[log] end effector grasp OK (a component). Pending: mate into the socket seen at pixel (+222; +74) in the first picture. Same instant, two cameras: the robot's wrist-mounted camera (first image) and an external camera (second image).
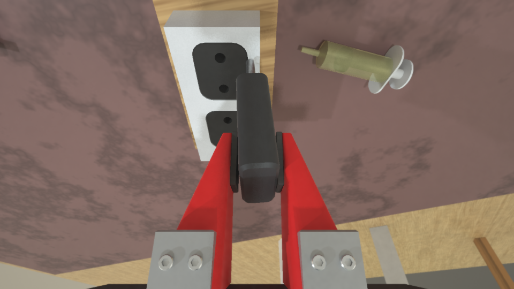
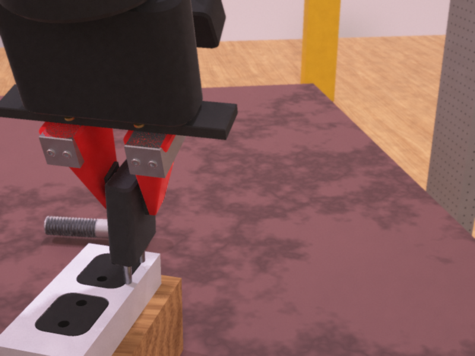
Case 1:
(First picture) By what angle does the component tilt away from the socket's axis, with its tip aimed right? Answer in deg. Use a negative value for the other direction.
-5

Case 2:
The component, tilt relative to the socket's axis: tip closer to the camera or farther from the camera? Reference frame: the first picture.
Closer

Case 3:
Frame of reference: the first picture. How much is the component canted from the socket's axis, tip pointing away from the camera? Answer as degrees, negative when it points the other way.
-7
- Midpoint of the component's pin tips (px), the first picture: (250, 76)
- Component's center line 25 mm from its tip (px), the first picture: (253, 111)
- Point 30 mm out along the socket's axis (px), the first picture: (216, 110)
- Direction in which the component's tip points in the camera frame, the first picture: [-0.07, -0.83, 0.55]
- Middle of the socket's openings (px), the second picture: (109, 270)
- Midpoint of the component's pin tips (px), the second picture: (134, 271)
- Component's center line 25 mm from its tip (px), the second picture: (133, 234)
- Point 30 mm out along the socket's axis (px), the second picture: (106, 221)
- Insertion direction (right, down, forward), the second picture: [-0.01, 0.92, 0.39]
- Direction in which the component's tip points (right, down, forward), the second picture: [-0.04, 0.85, 0.53]
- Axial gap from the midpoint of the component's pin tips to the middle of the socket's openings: 0.0017 m
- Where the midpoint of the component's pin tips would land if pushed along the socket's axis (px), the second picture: (135, 274)
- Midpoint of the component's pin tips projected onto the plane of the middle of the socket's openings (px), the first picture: (250, 74)

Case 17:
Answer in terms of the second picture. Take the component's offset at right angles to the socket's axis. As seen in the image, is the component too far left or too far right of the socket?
Too far right

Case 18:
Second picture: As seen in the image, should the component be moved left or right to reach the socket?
Left
